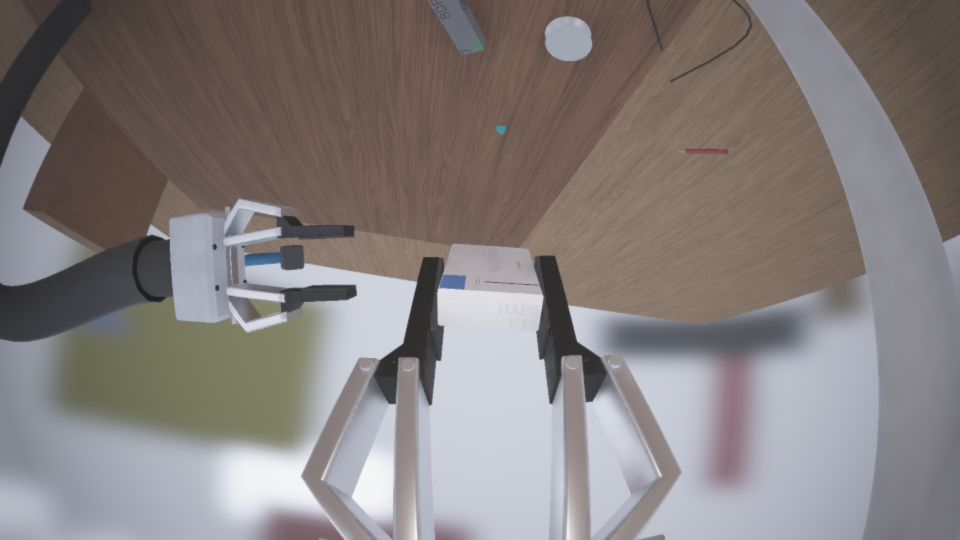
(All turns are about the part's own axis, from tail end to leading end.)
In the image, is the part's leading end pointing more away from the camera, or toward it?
Away
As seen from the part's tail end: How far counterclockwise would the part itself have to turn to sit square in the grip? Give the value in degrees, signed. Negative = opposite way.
+5
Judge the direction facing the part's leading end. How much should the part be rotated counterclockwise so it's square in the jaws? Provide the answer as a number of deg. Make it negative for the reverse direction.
-5
